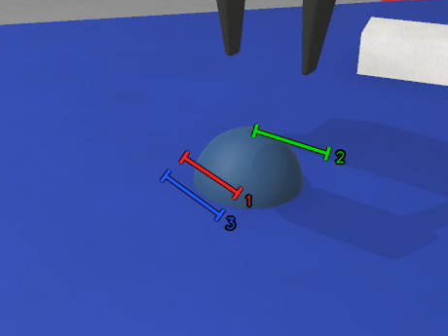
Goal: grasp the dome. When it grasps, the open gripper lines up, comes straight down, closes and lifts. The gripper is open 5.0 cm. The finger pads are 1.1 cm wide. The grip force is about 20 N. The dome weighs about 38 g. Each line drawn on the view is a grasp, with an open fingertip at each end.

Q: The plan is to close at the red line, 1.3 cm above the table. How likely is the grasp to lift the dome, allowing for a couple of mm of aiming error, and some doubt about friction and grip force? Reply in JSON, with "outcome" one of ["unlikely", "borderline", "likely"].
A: {"outcome": "unlikely"}
